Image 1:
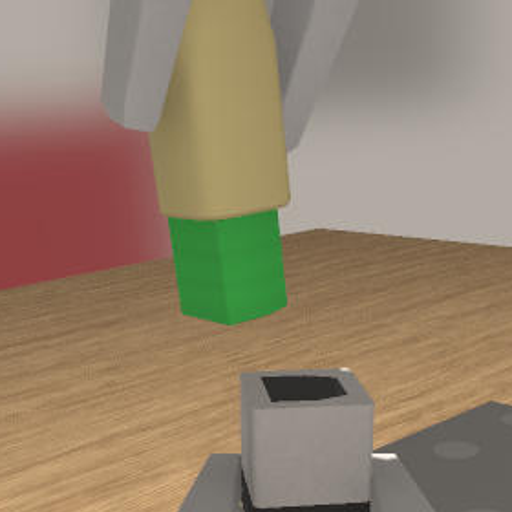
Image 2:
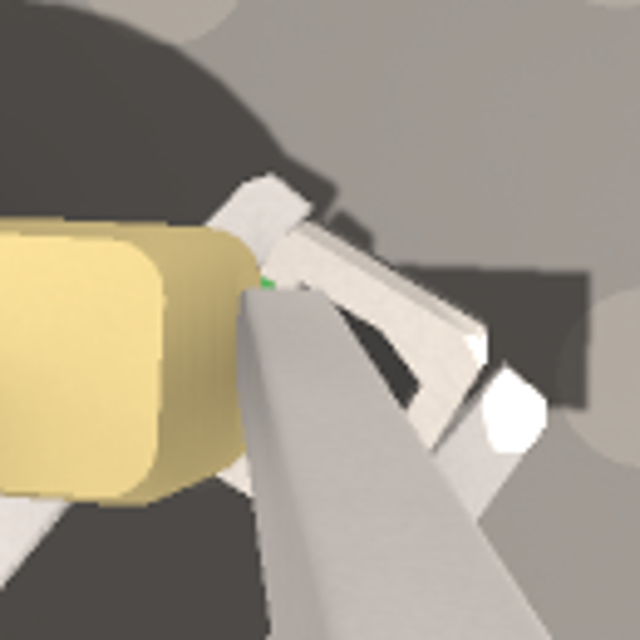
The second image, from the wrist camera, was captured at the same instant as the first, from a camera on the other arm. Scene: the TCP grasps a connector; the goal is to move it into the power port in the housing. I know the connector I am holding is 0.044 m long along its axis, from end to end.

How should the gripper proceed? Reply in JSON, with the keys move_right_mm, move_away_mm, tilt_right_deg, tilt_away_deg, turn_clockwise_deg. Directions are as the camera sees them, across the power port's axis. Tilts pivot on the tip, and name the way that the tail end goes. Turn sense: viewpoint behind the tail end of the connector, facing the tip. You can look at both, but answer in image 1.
{"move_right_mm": 10.6, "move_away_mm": 1.3, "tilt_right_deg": 6, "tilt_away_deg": 1, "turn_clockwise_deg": 29}
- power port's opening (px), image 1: [304, 387]
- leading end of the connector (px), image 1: [238, 311]
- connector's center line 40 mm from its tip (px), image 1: [203, 33]
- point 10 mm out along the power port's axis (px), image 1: [304, 327]
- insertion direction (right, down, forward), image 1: [0.00, 0.93, 0.38]
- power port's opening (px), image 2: [323, 395]
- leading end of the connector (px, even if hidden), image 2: [193, 341]
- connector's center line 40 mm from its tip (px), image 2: [64, 362]
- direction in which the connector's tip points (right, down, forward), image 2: [0.24, -0.03, 0.97]
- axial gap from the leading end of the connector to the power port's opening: 12.9 mm
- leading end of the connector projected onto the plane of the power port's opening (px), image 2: [211, 326]
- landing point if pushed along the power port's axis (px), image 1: [239, 389]
